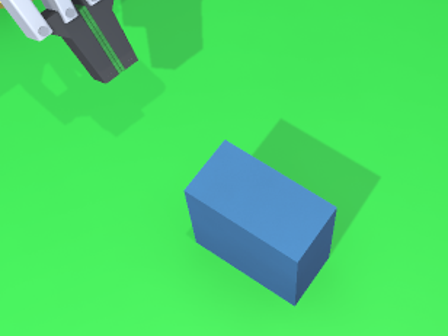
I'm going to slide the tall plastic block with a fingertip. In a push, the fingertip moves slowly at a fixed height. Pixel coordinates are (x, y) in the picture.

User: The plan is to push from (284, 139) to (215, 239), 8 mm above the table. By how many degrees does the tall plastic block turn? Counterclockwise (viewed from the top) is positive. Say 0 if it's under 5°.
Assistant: 52
